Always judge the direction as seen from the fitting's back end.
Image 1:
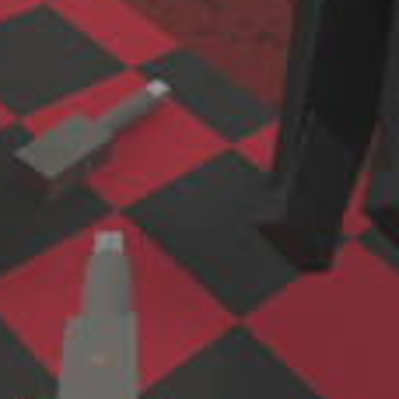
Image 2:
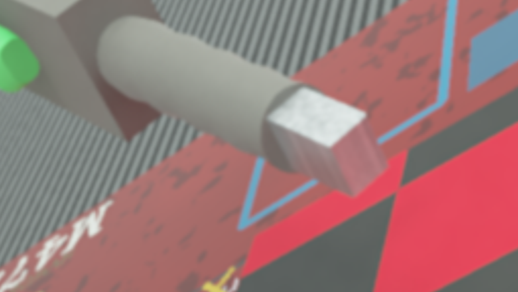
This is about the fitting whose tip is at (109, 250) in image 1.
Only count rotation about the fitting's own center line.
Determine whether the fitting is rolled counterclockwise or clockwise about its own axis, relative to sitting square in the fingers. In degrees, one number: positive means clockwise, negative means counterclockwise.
-3
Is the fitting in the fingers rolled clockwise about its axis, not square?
No
